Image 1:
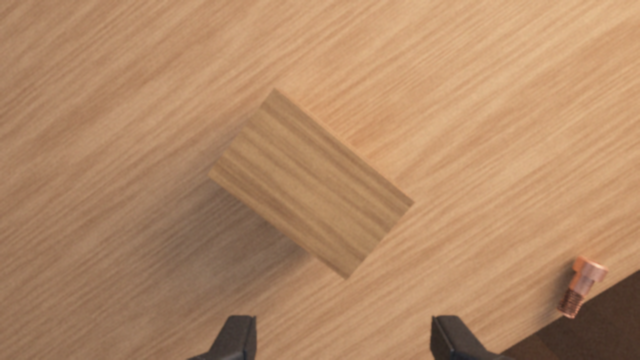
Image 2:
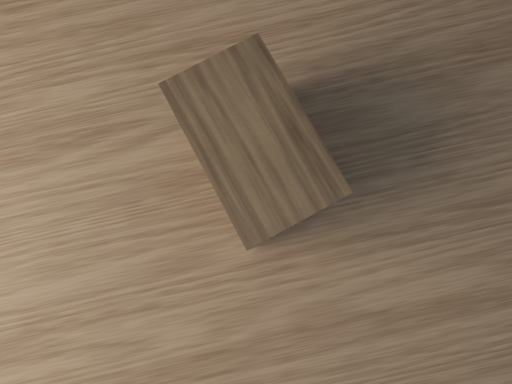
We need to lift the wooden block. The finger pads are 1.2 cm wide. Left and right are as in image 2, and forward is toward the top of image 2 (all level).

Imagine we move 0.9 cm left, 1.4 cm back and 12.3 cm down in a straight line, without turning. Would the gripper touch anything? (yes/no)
yes
